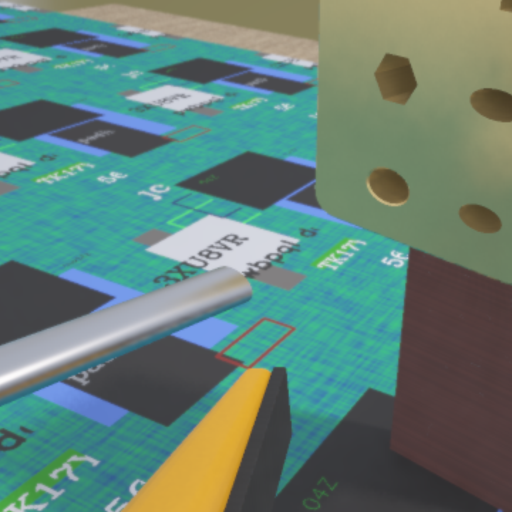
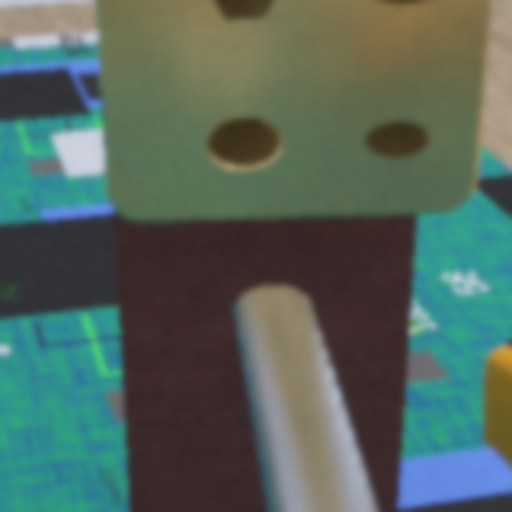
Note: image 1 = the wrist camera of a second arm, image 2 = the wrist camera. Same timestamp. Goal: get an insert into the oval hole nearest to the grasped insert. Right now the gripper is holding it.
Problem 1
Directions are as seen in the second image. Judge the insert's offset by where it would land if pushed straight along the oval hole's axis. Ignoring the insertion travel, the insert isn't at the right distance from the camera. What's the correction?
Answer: Bring it closer to the camera.
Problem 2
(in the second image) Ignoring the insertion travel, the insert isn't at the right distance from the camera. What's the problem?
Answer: It's too far from the camera.
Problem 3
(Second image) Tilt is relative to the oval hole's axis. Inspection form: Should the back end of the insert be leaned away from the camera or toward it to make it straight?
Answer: The back end should be leaned 5° away from the camera.
